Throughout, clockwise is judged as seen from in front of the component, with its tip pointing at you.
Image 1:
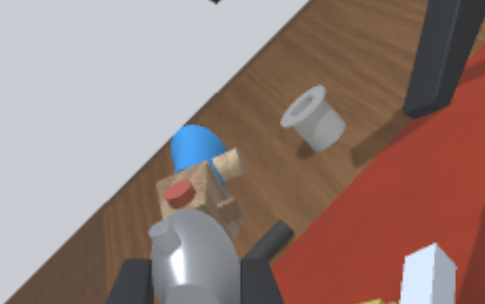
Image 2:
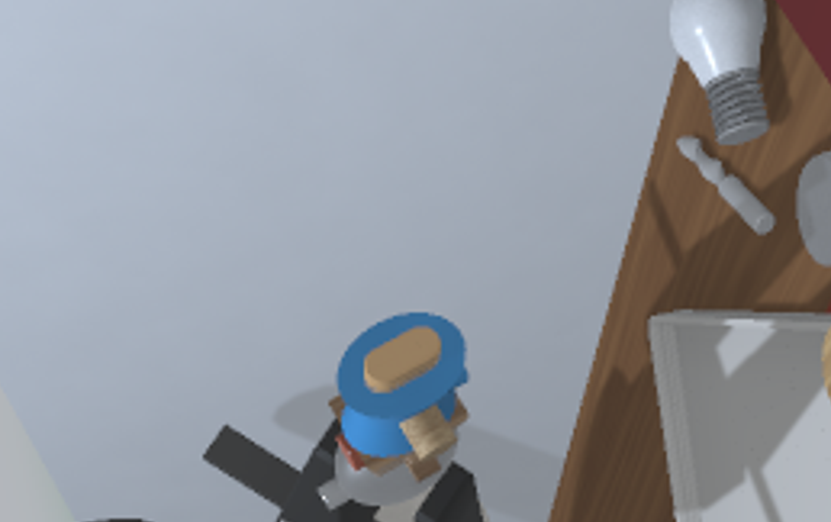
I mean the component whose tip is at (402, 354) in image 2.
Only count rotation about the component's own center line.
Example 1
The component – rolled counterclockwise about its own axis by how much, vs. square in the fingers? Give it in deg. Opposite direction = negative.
-26.3
